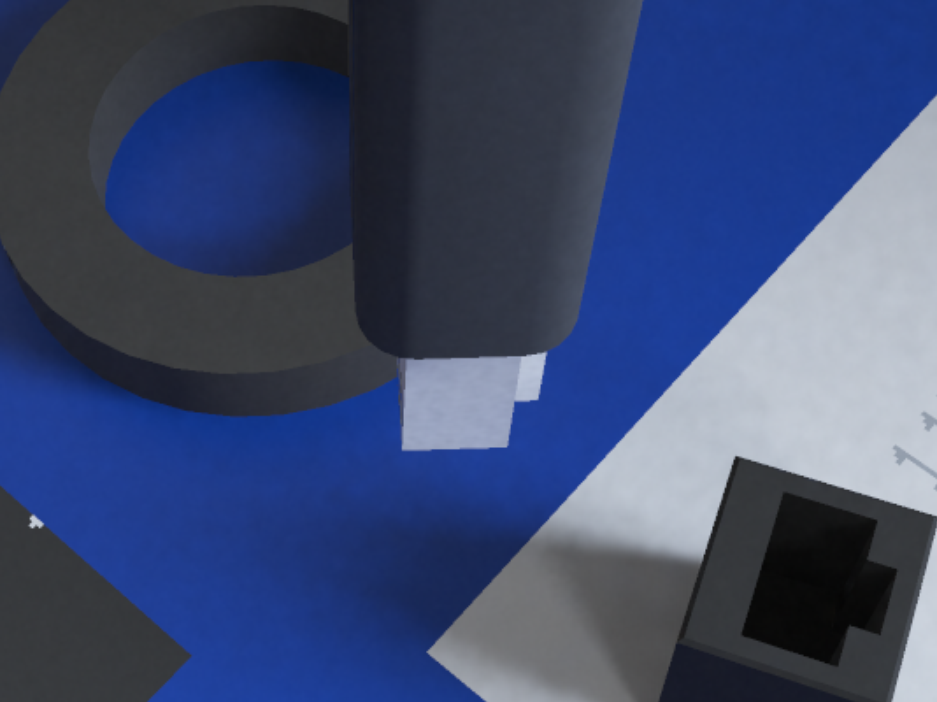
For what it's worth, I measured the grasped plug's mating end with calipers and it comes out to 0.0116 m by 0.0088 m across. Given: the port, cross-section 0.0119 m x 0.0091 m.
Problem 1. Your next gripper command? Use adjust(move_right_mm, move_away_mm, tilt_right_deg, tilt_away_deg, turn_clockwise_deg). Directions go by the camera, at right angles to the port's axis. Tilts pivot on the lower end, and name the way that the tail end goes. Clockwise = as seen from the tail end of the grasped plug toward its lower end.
adjust(26.4, 0.4, -3, -2, 23)
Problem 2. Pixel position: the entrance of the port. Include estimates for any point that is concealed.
(810, 577)
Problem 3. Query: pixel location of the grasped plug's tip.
(448, 370)
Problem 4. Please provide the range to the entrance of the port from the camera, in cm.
13.6 cm
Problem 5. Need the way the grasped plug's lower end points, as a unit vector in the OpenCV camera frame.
[0.04, 0.49, 0.87]
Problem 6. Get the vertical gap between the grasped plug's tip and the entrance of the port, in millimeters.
22 mm
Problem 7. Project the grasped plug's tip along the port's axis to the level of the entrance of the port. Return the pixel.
(451, 506)
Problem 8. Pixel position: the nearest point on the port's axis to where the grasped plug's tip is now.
(868, 448)
